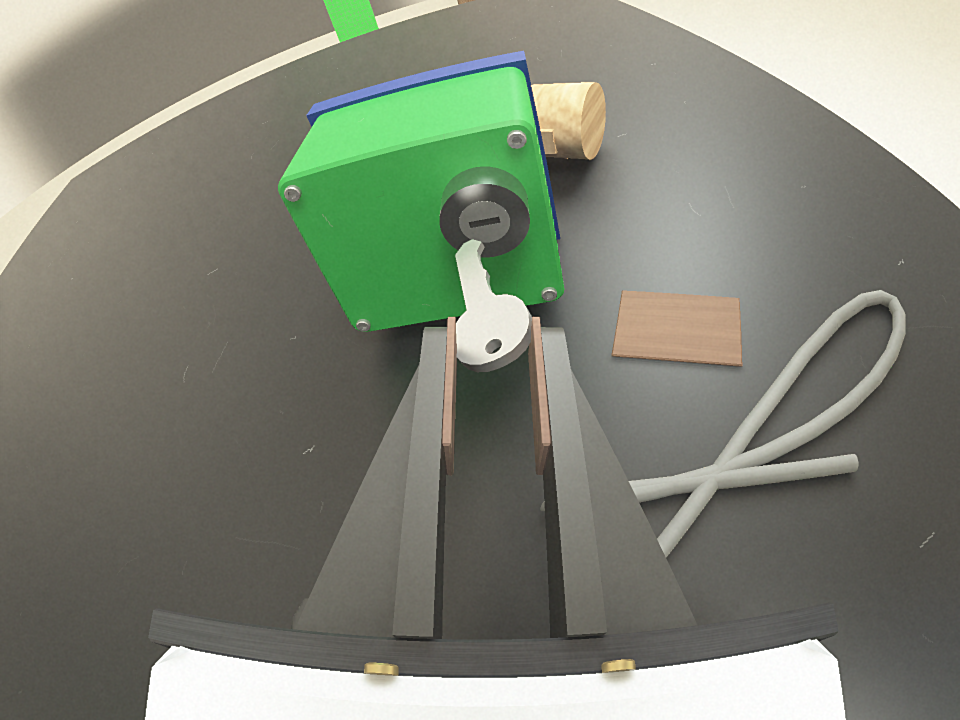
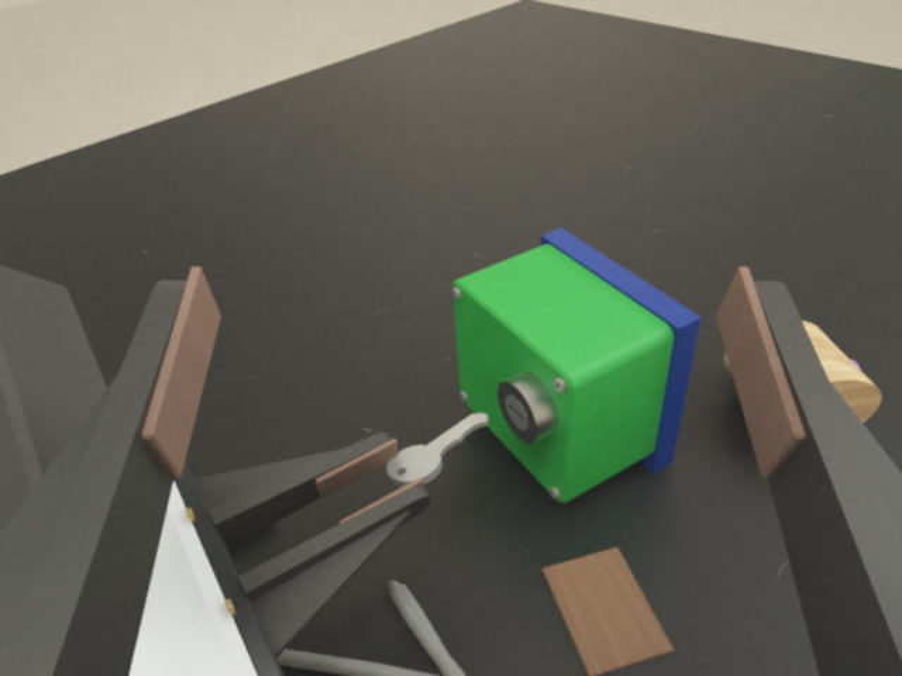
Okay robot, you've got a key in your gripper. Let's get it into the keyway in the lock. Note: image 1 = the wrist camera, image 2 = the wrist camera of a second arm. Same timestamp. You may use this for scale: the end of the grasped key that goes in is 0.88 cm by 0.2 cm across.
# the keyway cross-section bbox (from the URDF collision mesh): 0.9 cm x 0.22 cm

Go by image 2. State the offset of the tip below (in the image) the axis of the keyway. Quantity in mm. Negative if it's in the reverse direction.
-4.0

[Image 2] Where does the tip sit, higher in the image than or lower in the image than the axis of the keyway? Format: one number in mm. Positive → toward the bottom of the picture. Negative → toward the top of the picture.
-4.0

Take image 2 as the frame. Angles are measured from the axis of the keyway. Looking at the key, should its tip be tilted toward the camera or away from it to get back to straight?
toward

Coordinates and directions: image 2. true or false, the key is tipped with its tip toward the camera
false

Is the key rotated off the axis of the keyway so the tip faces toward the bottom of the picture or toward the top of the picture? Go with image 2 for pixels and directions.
up

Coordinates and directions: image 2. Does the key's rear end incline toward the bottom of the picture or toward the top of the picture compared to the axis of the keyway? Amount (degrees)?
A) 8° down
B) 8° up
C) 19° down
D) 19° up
A

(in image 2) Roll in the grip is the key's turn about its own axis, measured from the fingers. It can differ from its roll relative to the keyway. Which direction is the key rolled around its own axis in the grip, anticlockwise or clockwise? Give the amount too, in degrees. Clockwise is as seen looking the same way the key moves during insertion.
anticlockwise, 26°

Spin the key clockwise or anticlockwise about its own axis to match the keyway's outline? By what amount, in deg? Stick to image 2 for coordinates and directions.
clockwise, 13°

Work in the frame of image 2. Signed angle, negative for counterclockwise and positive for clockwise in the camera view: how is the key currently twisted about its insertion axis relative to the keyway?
-13°

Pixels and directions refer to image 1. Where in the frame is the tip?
(469, 243)

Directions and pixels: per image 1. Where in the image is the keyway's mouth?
(484, 222)

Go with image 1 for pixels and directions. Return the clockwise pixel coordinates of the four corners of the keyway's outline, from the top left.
(468, 222), (499, 216), (500, 222), (470, 228)

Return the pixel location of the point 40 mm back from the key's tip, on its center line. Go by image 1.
(496, 348)

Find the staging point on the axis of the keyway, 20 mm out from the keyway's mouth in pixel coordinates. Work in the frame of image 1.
(484, 265)

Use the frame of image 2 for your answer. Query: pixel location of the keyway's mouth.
(516, 412)

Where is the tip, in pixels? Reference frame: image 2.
(485, 416)

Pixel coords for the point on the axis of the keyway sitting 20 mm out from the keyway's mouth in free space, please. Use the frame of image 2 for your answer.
(472, 434)

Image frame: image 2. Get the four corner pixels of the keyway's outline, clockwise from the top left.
(509, 403), (523, 417), (523, 421), (509, 408)

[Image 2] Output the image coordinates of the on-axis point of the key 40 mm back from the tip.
(403, 474)

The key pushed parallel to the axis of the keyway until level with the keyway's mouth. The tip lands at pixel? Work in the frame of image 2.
(510, 403)

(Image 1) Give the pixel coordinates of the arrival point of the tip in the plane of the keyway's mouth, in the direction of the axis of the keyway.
(470, 219)

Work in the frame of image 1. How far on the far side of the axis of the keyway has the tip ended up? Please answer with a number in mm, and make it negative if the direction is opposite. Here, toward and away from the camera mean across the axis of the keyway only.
-0.8

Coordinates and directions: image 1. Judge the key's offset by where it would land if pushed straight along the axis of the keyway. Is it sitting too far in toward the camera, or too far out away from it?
Too far in toward the camera
